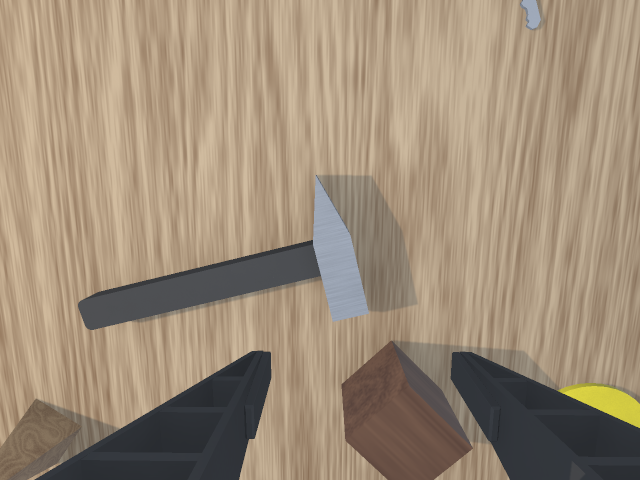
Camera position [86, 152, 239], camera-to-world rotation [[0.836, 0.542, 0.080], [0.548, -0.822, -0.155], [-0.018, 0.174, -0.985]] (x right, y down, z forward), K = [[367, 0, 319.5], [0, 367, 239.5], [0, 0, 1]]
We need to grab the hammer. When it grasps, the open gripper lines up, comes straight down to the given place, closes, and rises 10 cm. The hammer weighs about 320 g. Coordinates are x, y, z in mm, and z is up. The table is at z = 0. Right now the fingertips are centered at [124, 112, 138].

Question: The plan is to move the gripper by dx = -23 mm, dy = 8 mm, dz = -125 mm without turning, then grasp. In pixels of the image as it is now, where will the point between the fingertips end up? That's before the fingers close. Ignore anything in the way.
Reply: [318, 233]

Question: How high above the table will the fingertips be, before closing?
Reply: 13 mm

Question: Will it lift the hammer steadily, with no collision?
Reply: Yes.

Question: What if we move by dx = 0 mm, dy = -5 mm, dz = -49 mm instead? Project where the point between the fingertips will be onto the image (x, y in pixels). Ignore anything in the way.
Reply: [344, 315]

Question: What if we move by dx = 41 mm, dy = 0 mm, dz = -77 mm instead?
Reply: [413, 329]

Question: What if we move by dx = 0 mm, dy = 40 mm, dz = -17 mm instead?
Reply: [425, 242]

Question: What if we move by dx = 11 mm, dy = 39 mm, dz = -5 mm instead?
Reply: [462, 273]

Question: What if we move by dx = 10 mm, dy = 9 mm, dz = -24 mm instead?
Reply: [391, 325]

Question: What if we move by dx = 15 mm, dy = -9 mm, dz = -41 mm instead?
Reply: [368, 348]

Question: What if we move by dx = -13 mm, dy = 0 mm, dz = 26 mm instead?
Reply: [324, 396]
